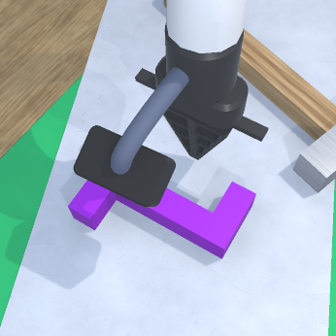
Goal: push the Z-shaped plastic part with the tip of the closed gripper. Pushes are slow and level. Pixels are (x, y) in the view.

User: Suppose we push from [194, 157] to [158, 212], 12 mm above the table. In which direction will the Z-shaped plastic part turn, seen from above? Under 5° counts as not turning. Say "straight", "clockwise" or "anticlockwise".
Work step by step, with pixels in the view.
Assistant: In the view, it goes mostly down.
The center of mass is at [162, 206].
The push's line passes through the center of mass.
Pushing down, through the center of mass, slides it with almost no turn.
Answer: straight
